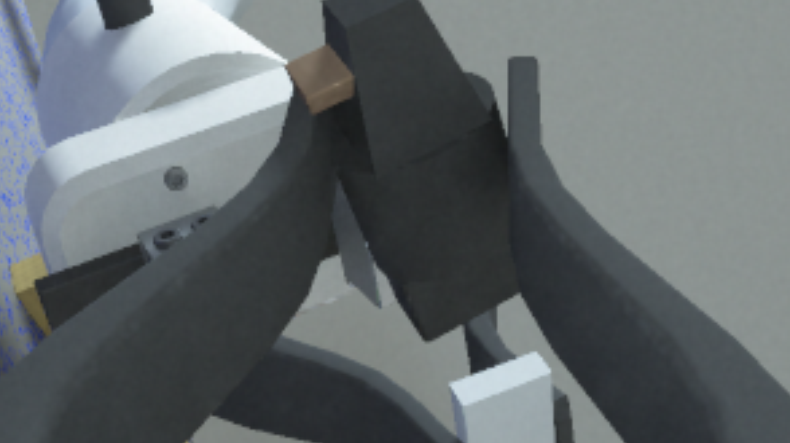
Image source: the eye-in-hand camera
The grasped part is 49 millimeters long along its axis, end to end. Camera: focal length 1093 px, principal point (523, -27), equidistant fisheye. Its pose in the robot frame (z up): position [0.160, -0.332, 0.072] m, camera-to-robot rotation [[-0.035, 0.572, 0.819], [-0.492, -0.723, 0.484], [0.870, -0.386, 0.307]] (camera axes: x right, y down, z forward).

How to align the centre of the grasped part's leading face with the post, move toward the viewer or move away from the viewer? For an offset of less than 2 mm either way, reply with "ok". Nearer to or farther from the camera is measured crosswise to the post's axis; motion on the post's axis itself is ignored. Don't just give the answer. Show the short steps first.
Leading end at (471, 289), post at (500, 378)
Gap along the axis ≈ 10.2 mm
Pushed straight on, it lands at (477, 340)
Its miss has a component of 39.6 px away from the viewer
Scale that way ≈ 4.84 px/mm
Offset = 39.6 / 4.84 = 8.2 mm
So: Toward
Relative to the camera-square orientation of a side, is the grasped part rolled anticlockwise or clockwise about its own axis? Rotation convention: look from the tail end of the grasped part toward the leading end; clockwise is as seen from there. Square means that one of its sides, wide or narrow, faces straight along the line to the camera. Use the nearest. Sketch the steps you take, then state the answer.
Across its leading end, its midline runs from (410, 322) to (531, 256)
Square to the camera, that would run from (406, 312) to (537, 265)
So it's rolled about 12° anticlockwise
So: Anticlockwise
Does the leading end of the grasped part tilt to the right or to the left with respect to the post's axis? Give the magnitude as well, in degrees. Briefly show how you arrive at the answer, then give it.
Leading end at (471, 289)
30 mm back along its center line: (413, 127)
If it were straight, that would be at (453, 109)
The difference has a component of 41.1 px to the left
At about 8.01 px/mm, that's 41.1 / 8.01 = 5.1 mm
Its tail end leans asin(5.1 / 30) = 10° that way, so its leading end points to the right
So: Right, 10 deg
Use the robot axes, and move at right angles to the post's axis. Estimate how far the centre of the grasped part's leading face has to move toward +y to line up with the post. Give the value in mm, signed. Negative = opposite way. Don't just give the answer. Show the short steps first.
Move to the right ≈ 2.7 mm, along [-0.03, -0.39, 0.92]
Move away from the viewer ≈ -8.2 mm, along [0.51, 0.78, 0.35]
y: 2.7 × -0.39 + -8.2 × 0.78 = -7.4 mm
So: -7.4
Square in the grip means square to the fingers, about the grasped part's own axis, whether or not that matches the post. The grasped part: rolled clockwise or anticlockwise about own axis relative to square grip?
Anticlockwise
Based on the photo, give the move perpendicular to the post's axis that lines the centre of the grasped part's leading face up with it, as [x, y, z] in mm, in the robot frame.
[-4.3, -7.5, -0.4]
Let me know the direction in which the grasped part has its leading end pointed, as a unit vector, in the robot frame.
[0.88, -0.47, 0.01]
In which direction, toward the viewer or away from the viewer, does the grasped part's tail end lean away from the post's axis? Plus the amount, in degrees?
Toward, 5 deg
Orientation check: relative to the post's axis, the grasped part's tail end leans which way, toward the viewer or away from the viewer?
Toward
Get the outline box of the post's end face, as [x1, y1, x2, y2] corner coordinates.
[448, 351, 552, 406]
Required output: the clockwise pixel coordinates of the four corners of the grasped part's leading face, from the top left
(395, 299), (513, 236), (550, 277), (426, 345)
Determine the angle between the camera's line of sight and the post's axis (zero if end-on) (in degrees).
44 deg
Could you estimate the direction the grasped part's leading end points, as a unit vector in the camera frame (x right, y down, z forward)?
[0.21, 0.84, 0.50]
